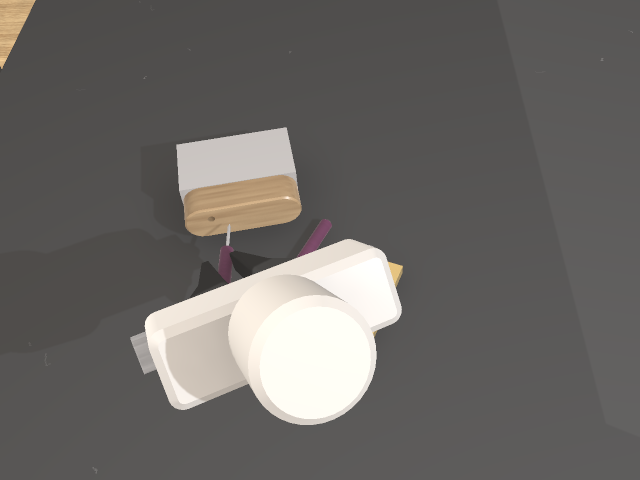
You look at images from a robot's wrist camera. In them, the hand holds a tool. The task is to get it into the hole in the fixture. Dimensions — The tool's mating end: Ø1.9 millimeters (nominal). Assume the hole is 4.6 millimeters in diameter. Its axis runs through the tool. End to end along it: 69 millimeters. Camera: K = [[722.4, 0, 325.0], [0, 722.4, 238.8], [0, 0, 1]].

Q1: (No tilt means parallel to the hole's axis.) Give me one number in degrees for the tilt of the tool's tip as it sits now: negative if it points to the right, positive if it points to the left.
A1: -8°

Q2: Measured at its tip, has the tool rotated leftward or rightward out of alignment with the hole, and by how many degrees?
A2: Rightward, 8°

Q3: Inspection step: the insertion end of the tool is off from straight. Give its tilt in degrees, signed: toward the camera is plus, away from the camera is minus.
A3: -8°

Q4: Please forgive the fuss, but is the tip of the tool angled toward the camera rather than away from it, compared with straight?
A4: No

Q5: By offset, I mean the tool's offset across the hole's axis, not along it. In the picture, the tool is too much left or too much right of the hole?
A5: Too much right
